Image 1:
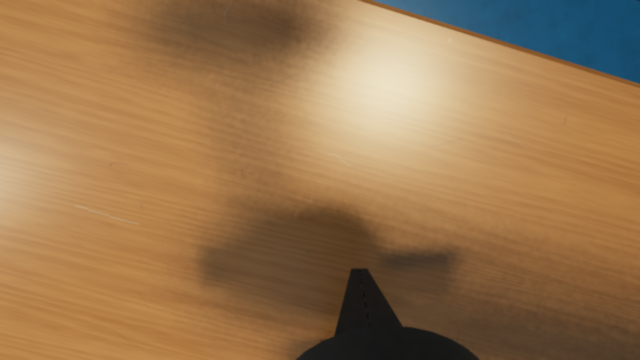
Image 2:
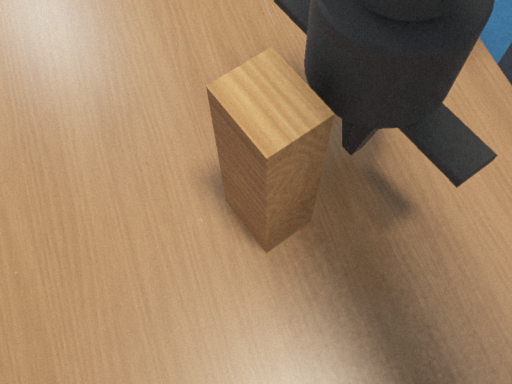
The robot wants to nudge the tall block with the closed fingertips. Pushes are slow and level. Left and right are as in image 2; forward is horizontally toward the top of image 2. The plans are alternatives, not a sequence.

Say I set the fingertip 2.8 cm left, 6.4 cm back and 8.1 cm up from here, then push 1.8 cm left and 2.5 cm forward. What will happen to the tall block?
It starts to tip over.

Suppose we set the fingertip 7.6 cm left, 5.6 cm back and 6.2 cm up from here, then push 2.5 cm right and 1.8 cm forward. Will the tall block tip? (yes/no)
yes

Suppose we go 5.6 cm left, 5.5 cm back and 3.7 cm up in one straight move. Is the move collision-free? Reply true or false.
false

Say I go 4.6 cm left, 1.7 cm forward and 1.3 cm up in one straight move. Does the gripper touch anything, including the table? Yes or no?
Yes
